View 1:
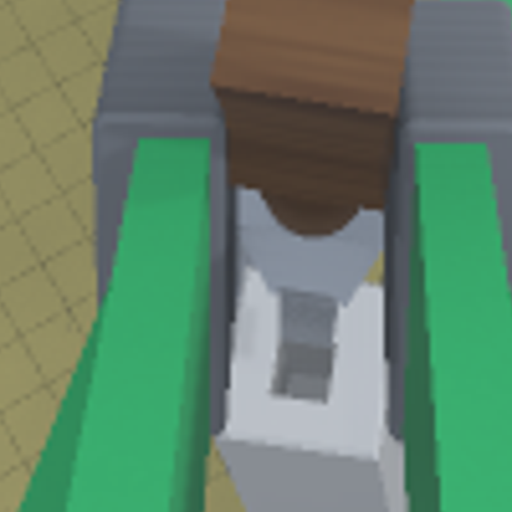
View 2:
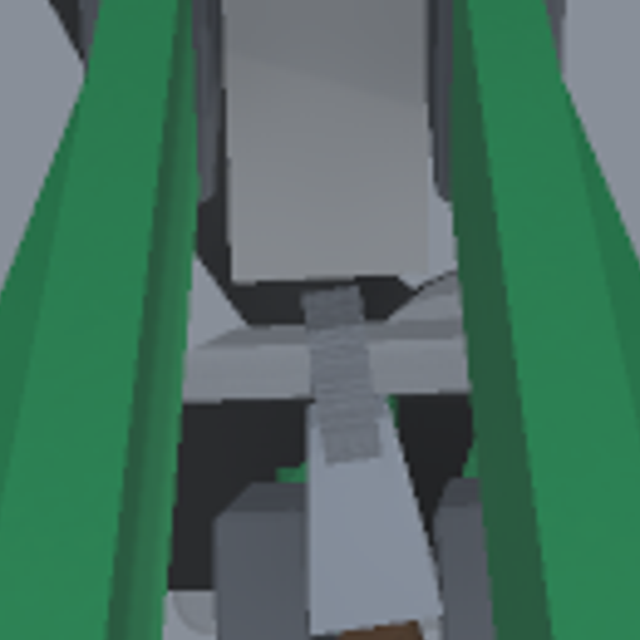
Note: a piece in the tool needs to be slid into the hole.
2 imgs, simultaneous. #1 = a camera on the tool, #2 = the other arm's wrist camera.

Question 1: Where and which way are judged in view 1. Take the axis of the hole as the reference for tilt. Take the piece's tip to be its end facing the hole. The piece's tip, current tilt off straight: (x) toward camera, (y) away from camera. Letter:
y
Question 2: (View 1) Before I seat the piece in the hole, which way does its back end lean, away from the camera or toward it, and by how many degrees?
Toward the camera, by 6 degrees.
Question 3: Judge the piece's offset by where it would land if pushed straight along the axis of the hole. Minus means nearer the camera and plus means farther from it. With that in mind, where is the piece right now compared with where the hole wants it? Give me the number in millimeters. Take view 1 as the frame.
+1.8 mm
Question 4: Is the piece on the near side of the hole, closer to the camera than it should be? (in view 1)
No
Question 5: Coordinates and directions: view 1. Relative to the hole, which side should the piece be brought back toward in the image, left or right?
Left
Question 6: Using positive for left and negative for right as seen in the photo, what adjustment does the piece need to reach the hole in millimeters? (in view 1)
+1.9 mm
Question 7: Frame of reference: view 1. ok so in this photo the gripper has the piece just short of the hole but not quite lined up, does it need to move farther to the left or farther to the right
farther to the left
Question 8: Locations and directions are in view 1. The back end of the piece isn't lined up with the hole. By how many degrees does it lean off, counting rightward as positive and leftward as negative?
+4°
